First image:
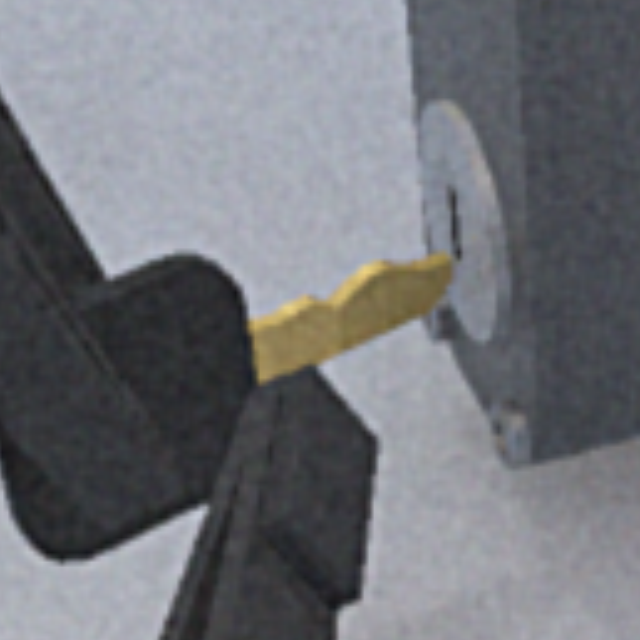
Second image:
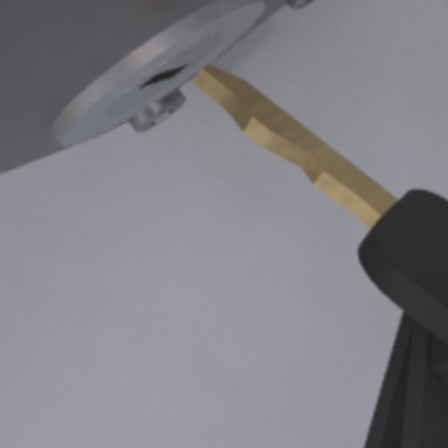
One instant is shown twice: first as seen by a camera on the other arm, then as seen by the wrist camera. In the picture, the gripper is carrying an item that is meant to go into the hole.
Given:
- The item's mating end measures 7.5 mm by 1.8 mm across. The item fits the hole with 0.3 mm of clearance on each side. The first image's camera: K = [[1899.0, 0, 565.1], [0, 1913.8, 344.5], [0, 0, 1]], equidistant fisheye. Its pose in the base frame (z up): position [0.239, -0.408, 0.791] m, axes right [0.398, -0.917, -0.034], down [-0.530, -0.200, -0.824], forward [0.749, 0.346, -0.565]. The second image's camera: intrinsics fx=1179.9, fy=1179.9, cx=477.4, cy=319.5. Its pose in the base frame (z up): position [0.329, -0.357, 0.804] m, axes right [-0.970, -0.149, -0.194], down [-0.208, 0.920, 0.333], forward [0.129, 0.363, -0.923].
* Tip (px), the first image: (448, 264)
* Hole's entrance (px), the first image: (455, 223)
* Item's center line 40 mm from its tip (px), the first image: (82, 431)
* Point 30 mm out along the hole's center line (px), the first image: (152, 293)
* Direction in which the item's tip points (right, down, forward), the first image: [0.78, -0.38, 0.50]
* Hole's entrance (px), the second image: (165, 75)
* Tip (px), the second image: (201, 73)
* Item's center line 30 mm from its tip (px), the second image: (443, 261)
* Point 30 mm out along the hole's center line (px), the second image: (350, 326)
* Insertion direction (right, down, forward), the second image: [-0.57, -0.80, -0.17]
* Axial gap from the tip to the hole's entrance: 0.0015 m
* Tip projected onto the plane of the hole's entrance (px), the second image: (192, 60)
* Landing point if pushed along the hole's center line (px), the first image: (462, 261)
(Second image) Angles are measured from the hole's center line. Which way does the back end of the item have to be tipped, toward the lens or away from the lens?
Away from the lens
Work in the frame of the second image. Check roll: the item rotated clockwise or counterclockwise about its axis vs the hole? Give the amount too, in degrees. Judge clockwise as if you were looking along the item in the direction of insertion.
Clockwise, 1 deg
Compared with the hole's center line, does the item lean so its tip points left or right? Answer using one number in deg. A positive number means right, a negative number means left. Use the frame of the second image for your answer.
-16
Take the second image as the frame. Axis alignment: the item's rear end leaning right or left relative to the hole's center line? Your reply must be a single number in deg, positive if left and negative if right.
-16
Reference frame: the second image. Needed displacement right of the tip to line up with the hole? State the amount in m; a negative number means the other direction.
-0.0029
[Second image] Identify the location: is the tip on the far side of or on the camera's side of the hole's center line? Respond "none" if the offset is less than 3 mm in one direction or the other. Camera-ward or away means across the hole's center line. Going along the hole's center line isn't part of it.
none
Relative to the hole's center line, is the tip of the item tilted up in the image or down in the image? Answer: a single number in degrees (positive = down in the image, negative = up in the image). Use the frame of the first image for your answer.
-10
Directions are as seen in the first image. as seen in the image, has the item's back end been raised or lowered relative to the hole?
it's been lowered.
